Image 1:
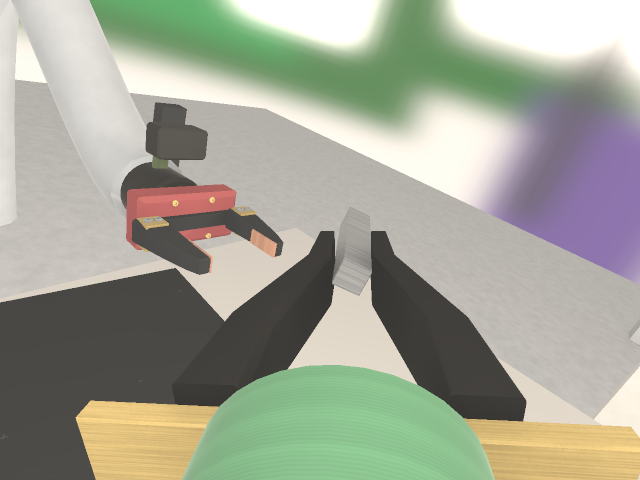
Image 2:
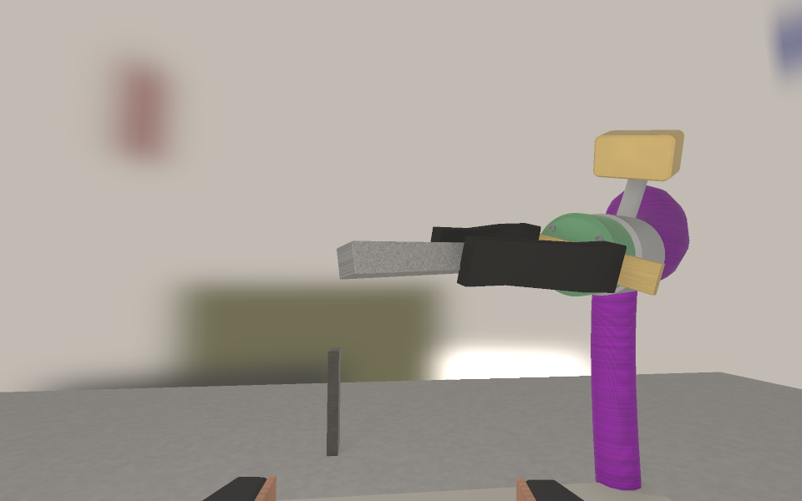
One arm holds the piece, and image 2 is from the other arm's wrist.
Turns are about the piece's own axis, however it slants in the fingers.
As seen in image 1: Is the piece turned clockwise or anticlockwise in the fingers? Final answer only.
clockwise
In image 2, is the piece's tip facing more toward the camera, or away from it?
toward
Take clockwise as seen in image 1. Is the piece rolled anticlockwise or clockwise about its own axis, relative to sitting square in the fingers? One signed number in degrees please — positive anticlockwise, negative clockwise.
-26.4
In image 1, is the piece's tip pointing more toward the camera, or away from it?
away
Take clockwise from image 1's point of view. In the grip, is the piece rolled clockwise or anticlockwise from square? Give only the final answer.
clockwise
